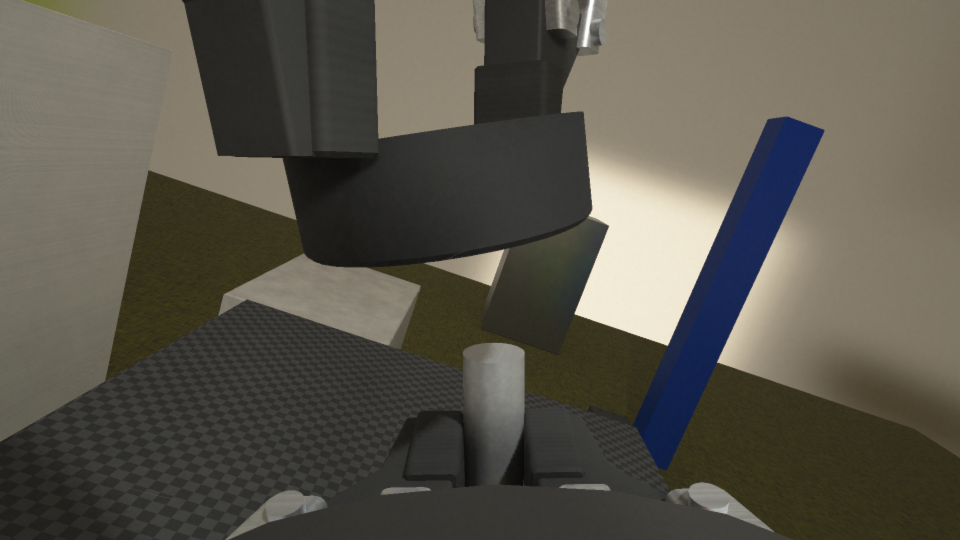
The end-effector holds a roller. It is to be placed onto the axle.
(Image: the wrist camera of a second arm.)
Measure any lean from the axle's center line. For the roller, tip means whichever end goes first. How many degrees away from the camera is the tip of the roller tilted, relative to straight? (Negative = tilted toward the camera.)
3°

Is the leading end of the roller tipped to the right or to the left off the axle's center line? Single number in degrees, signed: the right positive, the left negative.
8

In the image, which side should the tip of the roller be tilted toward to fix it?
Left

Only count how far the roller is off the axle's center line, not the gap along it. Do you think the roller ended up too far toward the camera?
Yes

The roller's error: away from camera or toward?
Toward the camera.

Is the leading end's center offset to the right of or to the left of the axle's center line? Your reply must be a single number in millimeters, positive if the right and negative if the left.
-6

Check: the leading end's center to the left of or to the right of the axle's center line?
left
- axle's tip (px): (493, 352)
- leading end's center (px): (450, 230)
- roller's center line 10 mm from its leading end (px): (438, 158)
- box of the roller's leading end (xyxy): [306, 204, 591, 269]
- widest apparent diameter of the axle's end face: 62 px
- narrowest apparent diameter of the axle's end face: 21 px
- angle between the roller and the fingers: 9 degrees
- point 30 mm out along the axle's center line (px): (493, 158)
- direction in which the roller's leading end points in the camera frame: [0.14, 0.96, 0.24]
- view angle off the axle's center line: 71 degrees
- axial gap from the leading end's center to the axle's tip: 20 mm
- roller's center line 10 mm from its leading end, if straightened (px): (448, 158)
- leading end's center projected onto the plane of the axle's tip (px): (452, 366)
